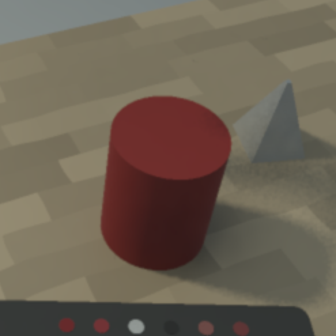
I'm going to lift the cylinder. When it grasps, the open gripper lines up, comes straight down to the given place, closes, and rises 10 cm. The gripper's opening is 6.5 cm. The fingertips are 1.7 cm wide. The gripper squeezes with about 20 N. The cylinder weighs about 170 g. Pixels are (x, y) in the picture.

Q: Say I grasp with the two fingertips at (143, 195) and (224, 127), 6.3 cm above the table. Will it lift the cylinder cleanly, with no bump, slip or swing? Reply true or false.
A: true
